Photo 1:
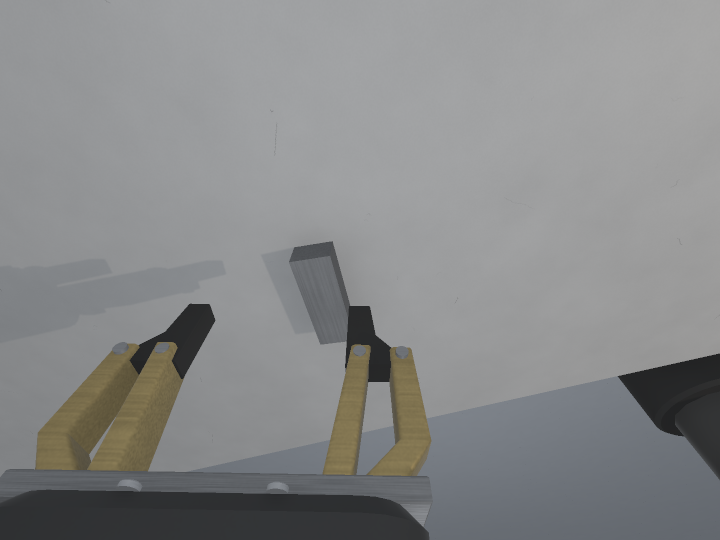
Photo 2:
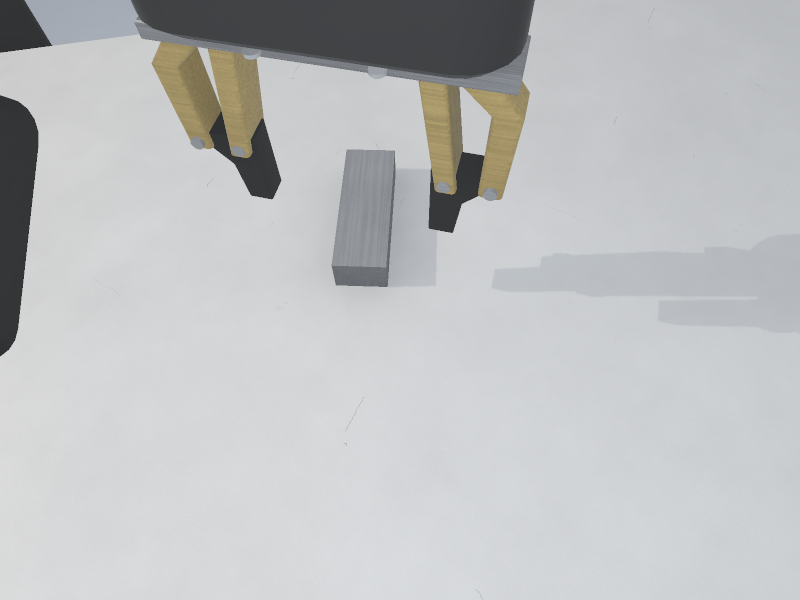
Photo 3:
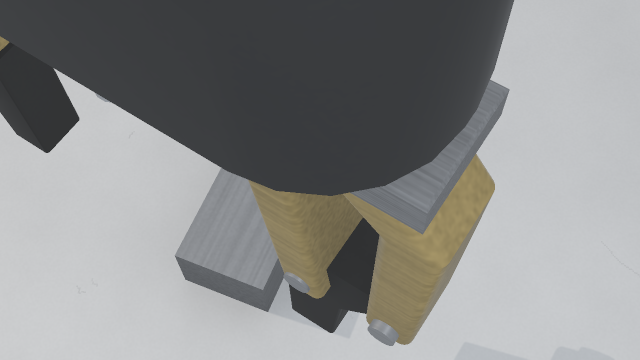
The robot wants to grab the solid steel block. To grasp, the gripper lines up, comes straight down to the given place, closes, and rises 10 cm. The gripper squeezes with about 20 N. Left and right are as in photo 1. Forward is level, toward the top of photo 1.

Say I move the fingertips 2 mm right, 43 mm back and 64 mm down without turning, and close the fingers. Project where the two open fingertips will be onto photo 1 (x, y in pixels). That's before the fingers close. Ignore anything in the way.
(269, 294) and (357, 295)

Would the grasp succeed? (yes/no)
yes

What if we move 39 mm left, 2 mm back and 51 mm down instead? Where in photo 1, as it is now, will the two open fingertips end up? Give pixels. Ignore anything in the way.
(181, 254) and (284, 255)

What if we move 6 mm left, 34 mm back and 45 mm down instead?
(246, 303) and (343, 304)

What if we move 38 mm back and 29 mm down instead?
(250, 326) and (352, 328)

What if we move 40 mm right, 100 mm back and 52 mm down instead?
(328, 364) and (407, 365)
